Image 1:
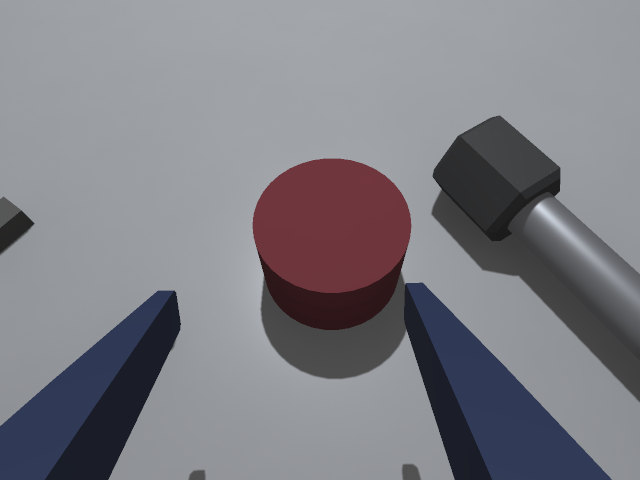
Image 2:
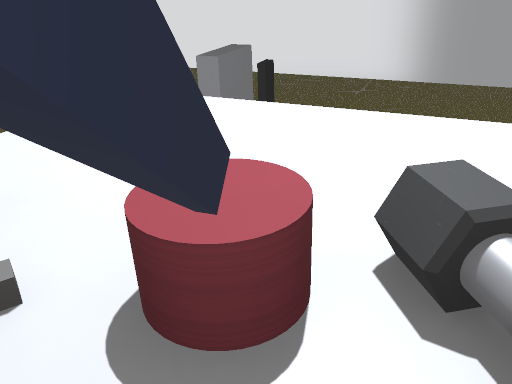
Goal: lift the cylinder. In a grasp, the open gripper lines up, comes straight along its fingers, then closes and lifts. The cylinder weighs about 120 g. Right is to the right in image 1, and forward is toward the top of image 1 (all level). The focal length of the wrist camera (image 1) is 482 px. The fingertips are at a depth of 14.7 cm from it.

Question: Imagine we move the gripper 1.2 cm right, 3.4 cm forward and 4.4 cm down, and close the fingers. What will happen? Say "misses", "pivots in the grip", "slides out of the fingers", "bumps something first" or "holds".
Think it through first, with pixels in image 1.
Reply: Open fingertips: (247, 271) and (411, 266)
Their height above the table: 2.5 cm
Way in: clear.
The fingers overlap it by 2.4 cm from their tips.
Width at the pads: 5.9 cm
Once gripped, the pads press on it about 20° from head-on.
Weight: about 120 g
Center of mass: (331, 244)
The pads can hold that.
Answer: holds

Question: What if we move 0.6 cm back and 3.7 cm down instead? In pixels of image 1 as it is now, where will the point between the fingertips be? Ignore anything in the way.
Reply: (298, 358)

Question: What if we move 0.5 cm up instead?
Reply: (290, 298)

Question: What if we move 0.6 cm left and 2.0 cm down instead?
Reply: (278, 327)

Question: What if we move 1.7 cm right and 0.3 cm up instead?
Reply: (347, 300)

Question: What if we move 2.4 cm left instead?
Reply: (213, 305)

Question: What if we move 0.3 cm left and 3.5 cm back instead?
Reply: (277, 426)

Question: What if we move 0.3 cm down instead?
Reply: (292, 308)

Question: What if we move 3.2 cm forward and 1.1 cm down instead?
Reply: (296, 232)
